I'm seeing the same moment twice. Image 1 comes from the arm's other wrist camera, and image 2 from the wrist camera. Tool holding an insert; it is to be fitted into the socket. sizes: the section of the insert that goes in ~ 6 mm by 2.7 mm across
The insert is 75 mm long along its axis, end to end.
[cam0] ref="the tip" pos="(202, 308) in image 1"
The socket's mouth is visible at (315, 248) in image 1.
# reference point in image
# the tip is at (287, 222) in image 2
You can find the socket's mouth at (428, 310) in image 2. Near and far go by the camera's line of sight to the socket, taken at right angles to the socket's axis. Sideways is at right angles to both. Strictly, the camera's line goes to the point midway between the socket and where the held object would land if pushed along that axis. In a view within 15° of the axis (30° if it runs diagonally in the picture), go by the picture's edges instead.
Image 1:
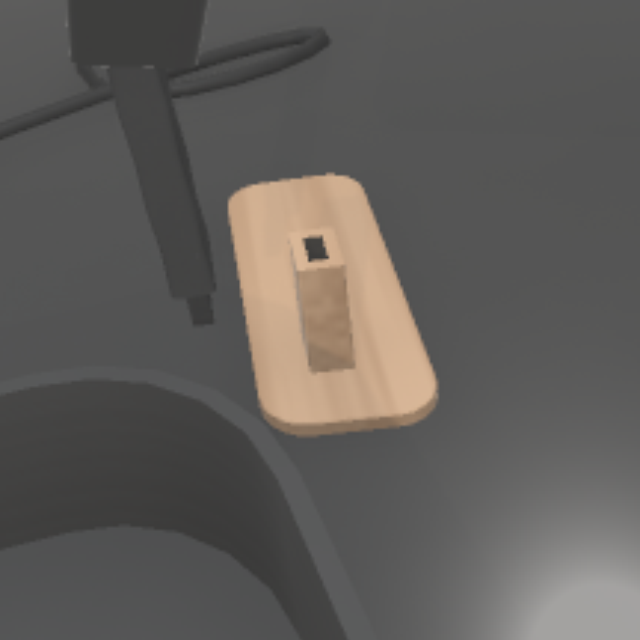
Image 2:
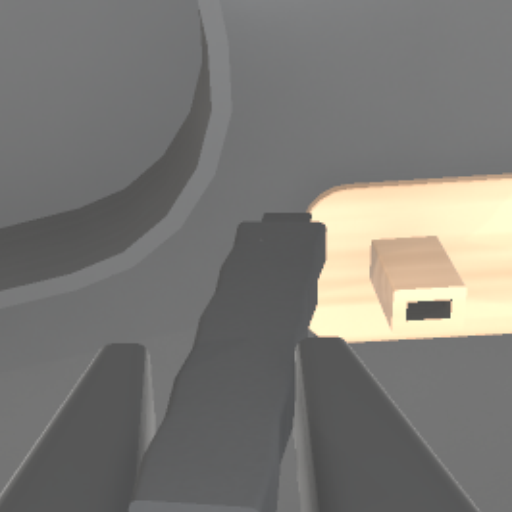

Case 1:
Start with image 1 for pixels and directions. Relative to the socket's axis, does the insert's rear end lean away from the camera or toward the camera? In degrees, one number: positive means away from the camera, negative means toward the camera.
-12
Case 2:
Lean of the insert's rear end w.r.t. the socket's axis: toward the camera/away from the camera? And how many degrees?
12 deg toward
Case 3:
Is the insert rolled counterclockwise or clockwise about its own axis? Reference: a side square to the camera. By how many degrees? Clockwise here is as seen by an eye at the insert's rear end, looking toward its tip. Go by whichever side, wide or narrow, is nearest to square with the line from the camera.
Hard to tell from this view: somewhere between 19 deg clockwise and 11 deg counterclockwise. A closer look or another angle would help.
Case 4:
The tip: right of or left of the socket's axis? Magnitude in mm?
17 mm left
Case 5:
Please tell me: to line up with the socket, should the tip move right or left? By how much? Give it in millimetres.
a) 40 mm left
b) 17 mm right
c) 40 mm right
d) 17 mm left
b
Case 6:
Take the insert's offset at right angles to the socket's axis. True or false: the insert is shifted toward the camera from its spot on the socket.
True
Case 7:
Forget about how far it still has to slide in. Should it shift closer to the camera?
No
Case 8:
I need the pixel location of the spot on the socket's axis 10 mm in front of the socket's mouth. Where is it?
(308, 191)
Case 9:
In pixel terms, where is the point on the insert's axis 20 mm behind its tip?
(172, 198)
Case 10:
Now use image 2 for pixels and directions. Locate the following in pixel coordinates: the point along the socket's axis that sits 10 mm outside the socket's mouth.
(444, 342)
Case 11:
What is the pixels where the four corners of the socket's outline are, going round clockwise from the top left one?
(407, 302), (452, 299), (450, 318), (405, 320)
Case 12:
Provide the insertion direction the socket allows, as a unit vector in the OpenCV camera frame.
[0.03, -0.53, 0.85]
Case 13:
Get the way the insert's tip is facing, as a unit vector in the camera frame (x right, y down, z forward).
[0.23, -0.48, 0.85]
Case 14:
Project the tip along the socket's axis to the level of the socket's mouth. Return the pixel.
(282, 202)
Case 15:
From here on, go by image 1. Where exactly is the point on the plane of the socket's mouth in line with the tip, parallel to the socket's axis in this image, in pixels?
(209, 352)
